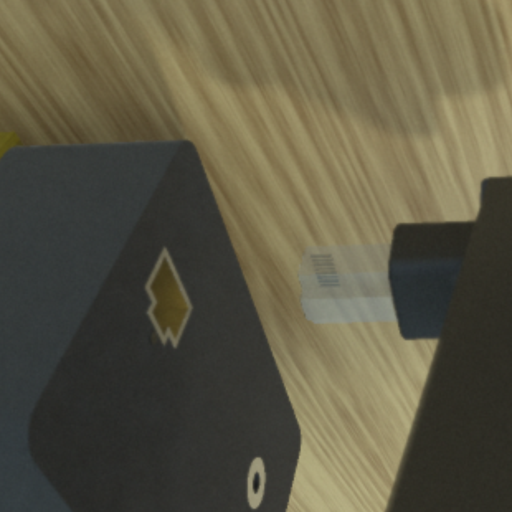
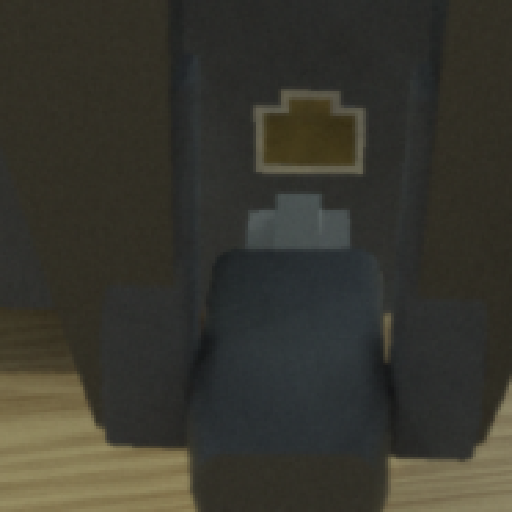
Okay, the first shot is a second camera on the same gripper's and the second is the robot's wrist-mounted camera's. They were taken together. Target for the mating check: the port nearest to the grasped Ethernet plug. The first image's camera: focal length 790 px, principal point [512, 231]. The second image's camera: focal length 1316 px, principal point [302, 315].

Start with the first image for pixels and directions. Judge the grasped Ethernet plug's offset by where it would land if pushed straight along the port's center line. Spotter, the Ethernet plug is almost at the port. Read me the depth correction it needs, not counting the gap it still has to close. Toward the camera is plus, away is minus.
+2.6 mm

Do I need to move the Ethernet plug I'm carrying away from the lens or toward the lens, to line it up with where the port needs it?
I need to move it toward the lens.

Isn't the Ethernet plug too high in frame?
Yes

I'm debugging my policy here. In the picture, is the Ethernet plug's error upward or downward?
Upward
